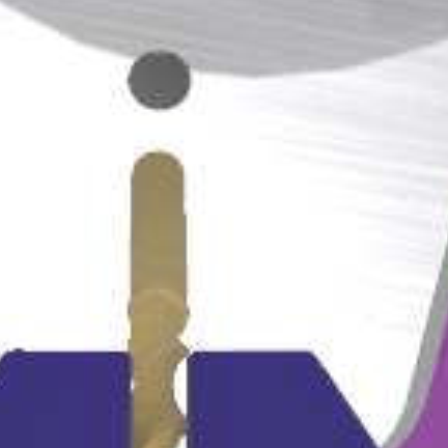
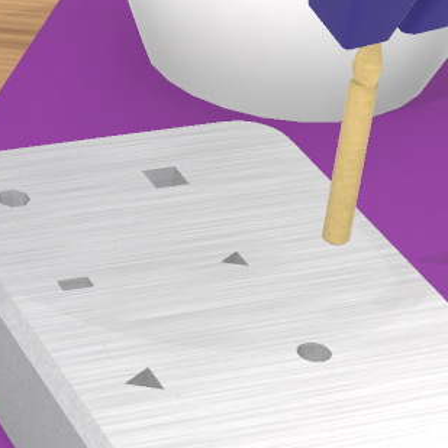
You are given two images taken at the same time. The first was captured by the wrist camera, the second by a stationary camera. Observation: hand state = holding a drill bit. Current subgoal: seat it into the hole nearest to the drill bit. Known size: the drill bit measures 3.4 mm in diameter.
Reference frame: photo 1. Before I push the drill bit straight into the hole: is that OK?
Yes. It's lined up and straight, so slide it straight in.
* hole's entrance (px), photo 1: [159, 80]
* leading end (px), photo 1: [157, 173]
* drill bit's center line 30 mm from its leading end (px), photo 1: [159, 383]
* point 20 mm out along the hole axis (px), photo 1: [159, 187]
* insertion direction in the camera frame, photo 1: [-0.03, -0.45, 0.89]
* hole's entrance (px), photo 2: [314, 352]
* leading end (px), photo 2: [335, 239]
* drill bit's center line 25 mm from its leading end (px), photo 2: [368, 58]
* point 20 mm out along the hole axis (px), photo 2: [338, 219]
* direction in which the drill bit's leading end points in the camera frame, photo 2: [-0.04, 0.83, 0.55]
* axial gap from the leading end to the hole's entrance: 17.2 mm
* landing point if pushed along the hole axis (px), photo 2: [314, 353]
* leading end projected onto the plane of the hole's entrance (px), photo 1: [158, 83]
